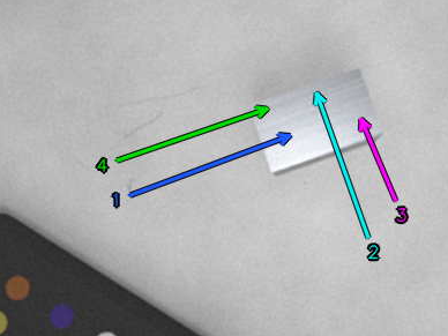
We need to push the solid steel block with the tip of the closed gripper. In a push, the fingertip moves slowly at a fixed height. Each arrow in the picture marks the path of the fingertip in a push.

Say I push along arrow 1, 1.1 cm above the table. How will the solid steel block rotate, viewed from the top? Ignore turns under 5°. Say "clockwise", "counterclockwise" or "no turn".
no turn

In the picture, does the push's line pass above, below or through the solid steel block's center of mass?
Through it

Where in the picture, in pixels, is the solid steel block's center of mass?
(315, 125)

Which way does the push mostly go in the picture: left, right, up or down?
right

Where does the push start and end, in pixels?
From (130, 195) to (289, 135)
